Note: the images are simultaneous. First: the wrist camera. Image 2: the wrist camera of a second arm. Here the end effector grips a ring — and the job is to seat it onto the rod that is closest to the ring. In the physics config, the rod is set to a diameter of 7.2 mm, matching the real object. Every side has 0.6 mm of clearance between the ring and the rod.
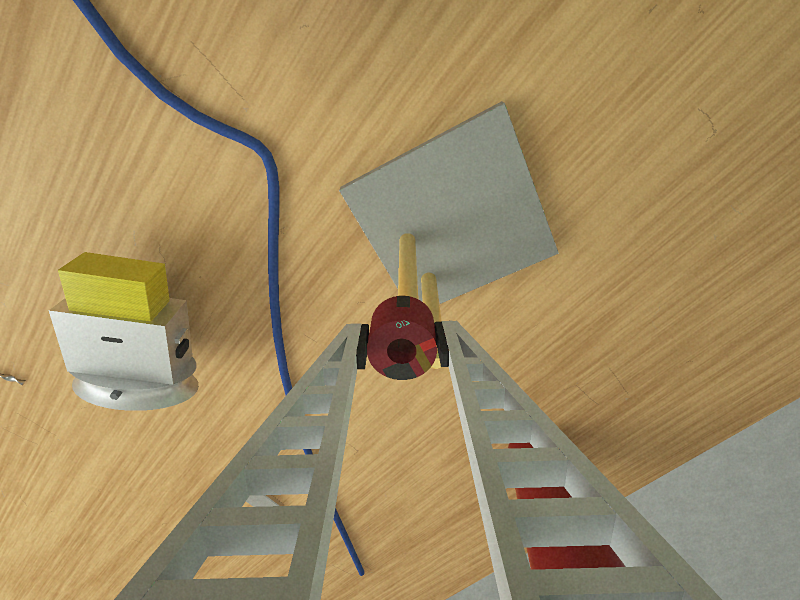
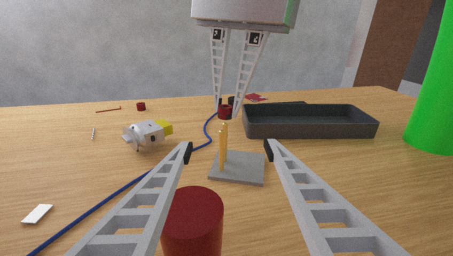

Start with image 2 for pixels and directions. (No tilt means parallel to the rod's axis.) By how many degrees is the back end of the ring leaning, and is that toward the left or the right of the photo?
2.7°, toward the right.

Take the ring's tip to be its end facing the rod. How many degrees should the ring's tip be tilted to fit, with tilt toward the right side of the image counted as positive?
2.7°

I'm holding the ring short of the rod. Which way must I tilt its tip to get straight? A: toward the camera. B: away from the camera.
B

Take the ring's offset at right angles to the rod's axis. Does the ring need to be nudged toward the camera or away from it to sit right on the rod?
Toward it
